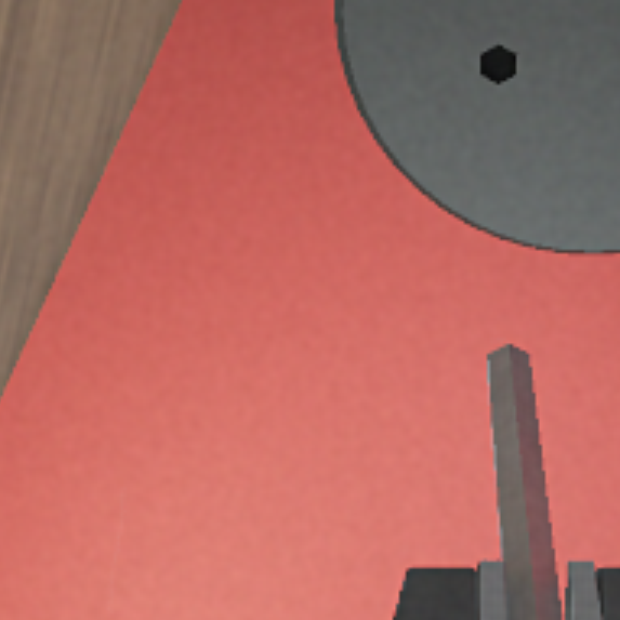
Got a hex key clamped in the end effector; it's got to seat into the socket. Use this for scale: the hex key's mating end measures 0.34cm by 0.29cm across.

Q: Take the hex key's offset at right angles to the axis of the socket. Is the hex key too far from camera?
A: Yes

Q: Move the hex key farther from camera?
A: No

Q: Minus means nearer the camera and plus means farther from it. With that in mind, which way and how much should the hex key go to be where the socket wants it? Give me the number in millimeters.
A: -6.1 mm

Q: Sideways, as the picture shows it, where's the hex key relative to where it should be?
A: Too far left
